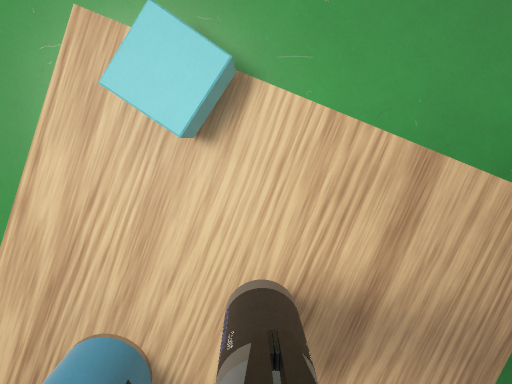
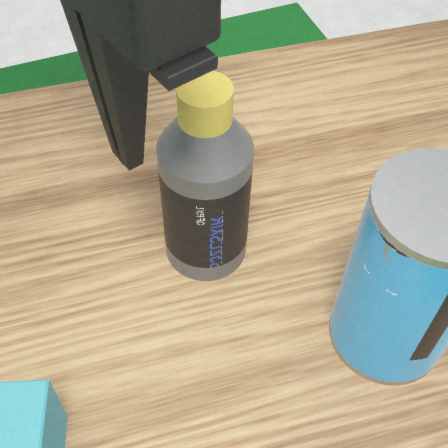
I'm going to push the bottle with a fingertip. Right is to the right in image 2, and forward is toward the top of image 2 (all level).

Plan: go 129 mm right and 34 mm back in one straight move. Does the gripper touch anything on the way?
Yes
